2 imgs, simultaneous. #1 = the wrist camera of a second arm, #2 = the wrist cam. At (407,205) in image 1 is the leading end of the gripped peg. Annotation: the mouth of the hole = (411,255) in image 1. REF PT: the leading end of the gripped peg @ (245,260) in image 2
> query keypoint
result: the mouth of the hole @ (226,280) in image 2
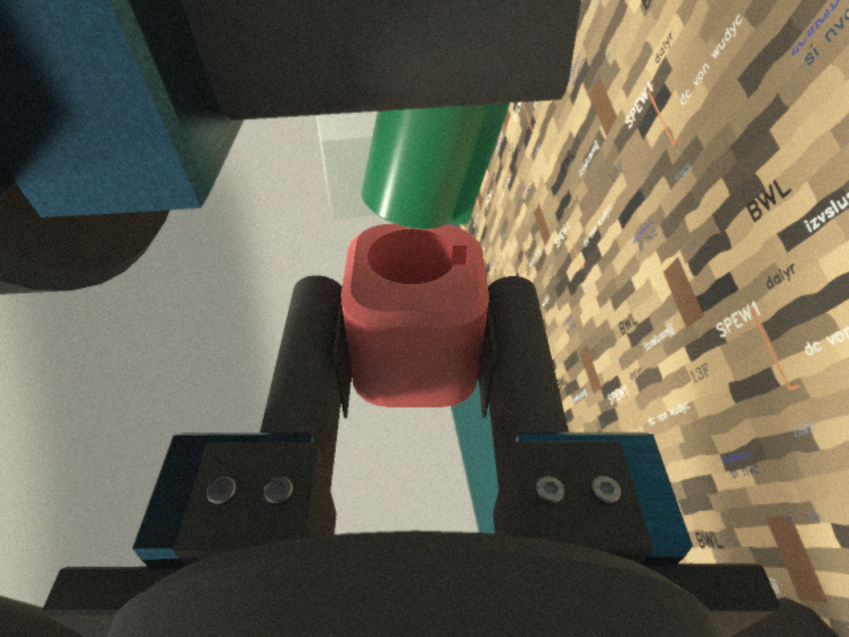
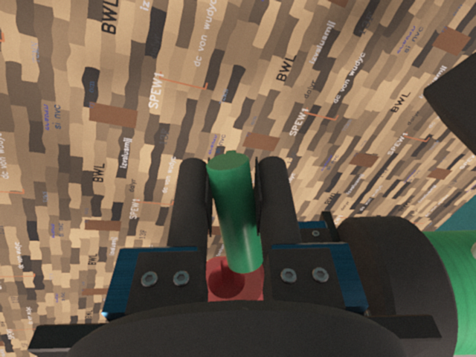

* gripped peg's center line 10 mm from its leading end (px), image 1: (422,148)
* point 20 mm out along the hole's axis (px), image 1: (411,164)
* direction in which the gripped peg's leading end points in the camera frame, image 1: [-0.25, 0.75, 0.61]
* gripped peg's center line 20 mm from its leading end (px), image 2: (238,223)
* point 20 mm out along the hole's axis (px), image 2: (223,256)
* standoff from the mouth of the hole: 17.6 mm
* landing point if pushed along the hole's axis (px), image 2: (246,281)
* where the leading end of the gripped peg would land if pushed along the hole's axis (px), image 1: (407,285)

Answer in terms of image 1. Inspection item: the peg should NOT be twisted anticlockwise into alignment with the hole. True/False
False

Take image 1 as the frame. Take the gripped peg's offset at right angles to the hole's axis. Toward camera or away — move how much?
9.3 mm away from the camera.

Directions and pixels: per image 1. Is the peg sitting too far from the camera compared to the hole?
No

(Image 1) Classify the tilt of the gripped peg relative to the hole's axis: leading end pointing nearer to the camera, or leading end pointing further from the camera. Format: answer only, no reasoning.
nearer

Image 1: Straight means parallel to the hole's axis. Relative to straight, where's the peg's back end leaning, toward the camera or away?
It's leaning away from the camera.

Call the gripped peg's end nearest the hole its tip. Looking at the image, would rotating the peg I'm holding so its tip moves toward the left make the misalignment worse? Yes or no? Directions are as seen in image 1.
Yes

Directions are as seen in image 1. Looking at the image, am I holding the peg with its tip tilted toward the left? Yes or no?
Yes

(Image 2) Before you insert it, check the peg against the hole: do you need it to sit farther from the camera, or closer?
Farther

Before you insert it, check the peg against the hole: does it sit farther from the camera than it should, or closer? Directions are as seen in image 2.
Closer

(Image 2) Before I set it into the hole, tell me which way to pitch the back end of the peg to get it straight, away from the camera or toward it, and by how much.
Toward the camera by 14°

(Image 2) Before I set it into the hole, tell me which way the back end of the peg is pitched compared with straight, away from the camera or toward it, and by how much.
Away from the camera by 14°

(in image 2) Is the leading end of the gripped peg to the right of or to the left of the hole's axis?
right

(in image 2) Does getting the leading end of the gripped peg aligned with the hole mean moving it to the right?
no
